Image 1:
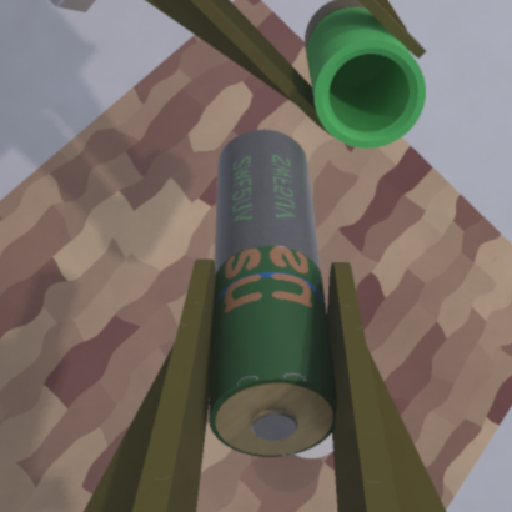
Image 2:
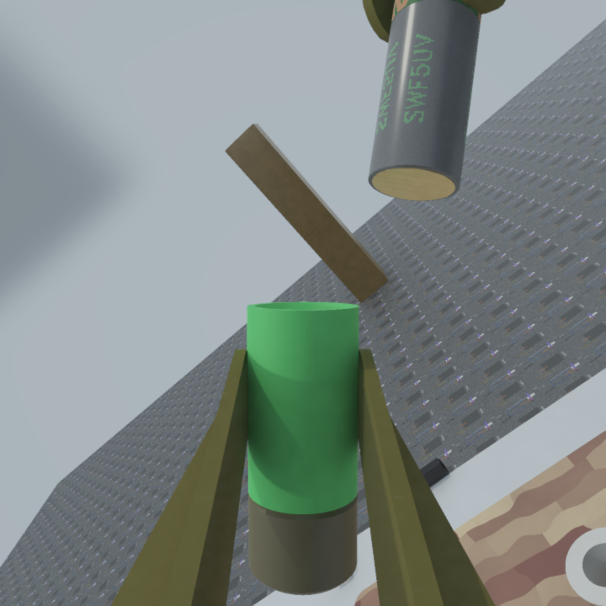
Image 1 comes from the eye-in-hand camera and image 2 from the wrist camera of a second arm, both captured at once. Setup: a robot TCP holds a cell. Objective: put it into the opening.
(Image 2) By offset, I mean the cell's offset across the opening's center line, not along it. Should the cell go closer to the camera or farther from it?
Farther
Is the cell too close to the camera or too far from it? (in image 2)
Too close
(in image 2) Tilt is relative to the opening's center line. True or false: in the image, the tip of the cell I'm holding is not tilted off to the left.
False
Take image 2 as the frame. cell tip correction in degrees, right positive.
8
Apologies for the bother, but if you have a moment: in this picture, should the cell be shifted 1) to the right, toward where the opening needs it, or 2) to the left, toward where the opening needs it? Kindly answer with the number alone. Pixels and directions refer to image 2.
2
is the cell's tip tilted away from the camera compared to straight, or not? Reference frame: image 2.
no
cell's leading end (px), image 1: (262, 166)
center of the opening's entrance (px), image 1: (370, 95)
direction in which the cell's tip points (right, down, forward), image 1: [-0.05, -0.62, 0.78]
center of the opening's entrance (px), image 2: (303, 305)
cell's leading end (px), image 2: (412, 185)
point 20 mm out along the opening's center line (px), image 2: (303, 229)
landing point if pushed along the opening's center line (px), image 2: (410, 310)
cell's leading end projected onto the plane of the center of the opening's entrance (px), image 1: (264, 127)
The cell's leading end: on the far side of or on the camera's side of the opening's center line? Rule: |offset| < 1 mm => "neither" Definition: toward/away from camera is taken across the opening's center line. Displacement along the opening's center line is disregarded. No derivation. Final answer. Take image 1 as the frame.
far side
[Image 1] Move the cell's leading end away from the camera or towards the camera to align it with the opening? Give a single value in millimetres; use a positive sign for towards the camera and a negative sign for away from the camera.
3.4
